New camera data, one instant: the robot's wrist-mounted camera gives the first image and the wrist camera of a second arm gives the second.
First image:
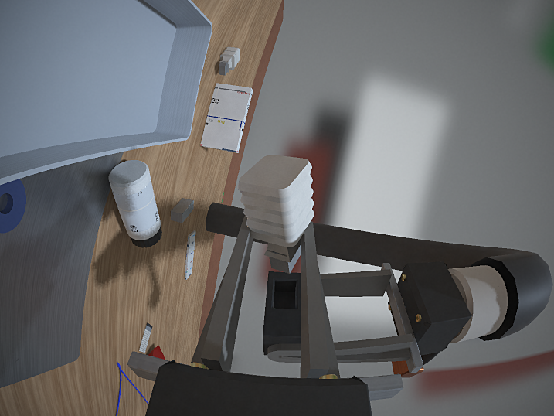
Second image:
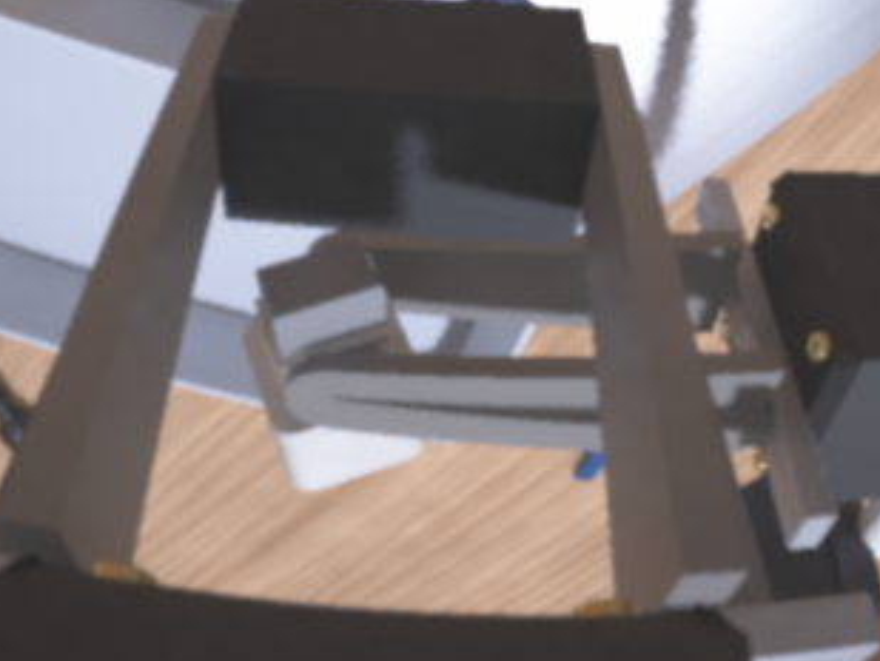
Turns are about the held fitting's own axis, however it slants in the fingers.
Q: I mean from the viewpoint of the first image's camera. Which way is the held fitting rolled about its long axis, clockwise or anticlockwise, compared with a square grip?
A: Clockwise
